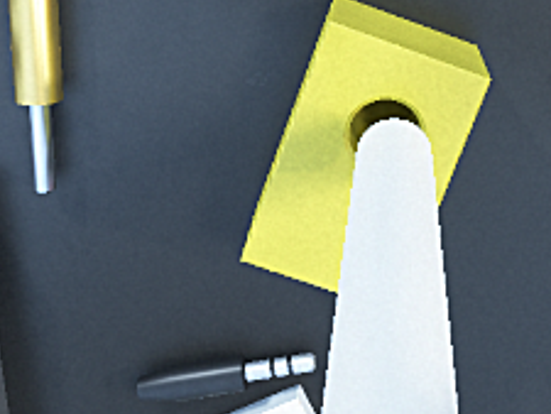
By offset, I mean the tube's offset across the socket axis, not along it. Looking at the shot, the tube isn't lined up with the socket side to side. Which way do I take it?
Left
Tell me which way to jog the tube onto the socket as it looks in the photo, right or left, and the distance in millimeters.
Left, 1 millimeter
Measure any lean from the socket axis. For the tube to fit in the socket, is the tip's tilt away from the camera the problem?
Yes
